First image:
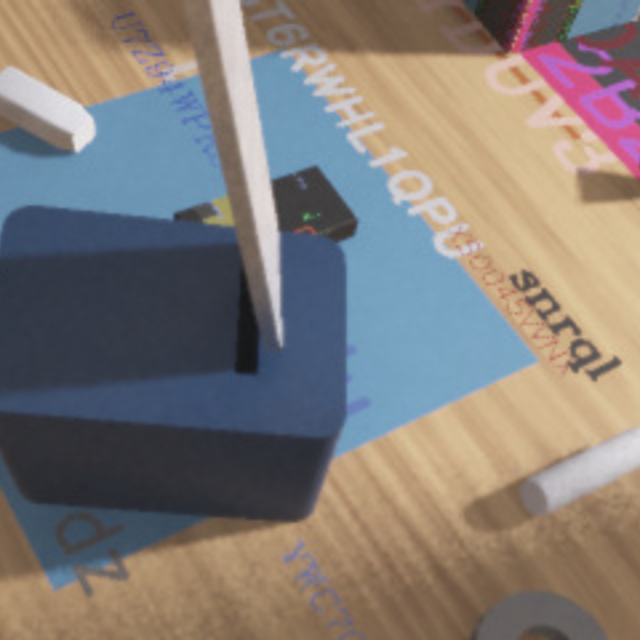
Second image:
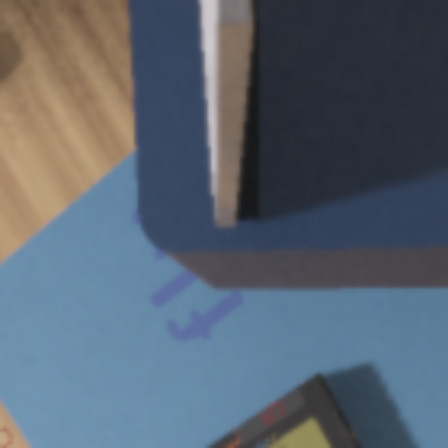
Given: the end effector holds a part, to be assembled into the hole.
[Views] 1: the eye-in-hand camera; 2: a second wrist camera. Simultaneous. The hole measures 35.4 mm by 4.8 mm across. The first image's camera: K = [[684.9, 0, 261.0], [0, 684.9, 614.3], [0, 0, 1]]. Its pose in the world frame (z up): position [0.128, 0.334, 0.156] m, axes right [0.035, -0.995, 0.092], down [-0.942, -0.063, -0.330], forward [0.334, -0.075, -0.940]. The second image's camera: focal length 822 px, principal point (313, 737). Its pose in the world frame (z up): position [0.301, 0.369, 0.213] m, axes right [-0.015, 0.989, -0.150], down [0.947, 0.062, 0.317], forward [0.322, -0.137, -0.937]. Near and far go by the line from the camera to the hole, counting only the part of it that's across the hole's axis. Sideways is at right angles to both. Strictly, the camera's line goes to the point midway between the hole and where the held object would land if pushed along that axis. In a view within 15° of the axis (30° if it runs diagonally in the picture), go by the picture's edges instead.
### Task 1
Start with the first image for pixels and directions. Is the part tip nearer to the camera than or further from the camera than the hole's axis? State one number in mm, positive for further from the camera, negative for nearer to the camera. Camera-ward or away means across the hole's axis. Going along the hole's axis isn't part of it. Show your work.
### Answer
The first image: bottom at (271, 289), hole at (249, 307)
The second image: bottom at (218, 118), hole at (245, 108)
Let g be the gap along the axis, d the offset away from the first image's camera, and s the offset to the right in the first image
s ≈ 4.3 mm
In the first image it looks 4.1 mm out along the axis: 0.69 g + 0.72 d - 0.01 s = 4.1
In the second image it looks 1.6 mm out along the axis: 0.38 g - 0.74 d + 0.55 s = 1.6
Solving: g = 3.2 mm, d = 2.7 mm
Answer: 2.7

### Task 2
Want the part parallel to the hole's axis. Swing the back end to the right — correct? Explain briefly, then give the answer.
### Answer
Bottom at (271, 289)
50 mm back along its center line: (218, 22)
If it were straight, that would be at (307, 23)
The difference has a component of 89.3 px to the left
At about 6.85 px/mm, that's 89.3 / 6.85 = 13.0 mm
Its back end leans asin(13.0 / 50) = 15° that way, so its bottom points to the right
Answer: Yes

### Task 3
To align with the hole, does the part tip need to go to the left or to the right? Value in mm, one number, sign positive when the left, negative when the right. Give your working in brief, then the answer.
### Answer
Bottom at (271, 289), hole at (249, 307)
Gap along the axis ≈ 3.1 mm
Pushed straight in, it lands at (270, 300)
Its miss has a component of 19.6 px to the right
Scale that way ≈ 4.59 px/mm
Offset = 19.6 / 4.59 = 4.3 mm
Answer: 4.3

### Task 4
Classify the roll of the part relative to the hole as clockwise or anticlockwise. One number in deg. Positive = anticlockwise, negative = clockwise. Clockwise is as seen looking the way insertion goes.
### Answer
3
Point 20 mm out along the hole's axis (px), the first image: (257, 228)
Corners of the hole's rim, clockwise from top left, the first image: (242, 244), (263, 246), (257, 375), (234, 373)
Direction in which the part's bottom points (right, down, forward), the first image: [0.17, 0.35, 0.92]
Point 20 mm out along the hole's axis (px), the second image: (217, 57)
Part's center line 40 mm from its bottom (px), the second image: (219, 8)
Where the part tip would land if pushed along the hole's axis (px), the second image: (222, 125)

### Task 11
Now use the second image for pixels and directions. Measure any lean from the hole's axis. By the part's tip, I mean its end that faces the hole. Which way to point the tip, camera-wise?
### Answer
Toward the camera.

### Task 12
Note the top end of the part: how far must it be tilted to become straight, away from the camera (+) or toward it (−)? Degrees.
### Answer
10°
